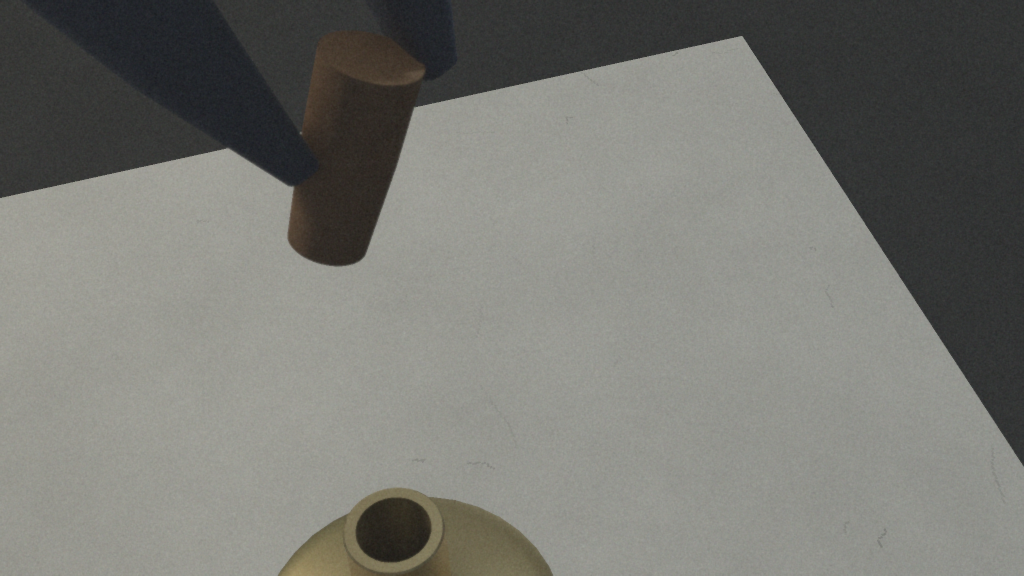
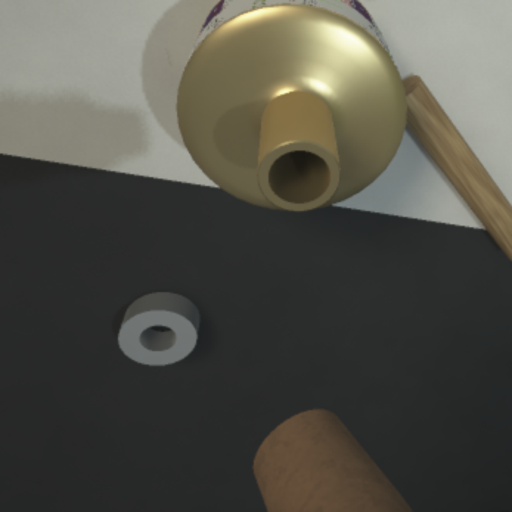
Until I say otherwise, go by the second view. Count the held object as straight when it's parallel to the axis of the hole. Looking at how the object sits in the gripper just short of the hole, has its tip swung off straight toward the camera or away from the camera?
Its tip has swung 2° away from the camera.

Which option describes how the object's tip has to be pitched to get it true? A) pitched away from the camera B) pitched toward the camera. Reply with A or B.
B

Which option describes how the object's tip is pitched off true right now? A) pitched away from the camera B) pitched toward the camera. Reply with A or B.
A

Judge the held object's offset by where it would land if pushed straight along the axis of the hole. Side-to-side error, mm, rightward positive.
-1.5 mm

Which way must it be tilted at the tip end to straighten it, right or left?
right

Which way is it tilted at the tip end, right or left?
left

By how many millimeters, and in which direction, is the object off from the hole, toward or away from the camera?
1.9 mm toward the camera

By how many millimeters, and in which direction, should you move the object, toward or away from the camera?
1.9 mm away from the camera

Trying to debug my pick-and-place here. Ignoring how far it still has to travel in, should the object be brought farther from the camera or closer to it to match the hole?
Farther
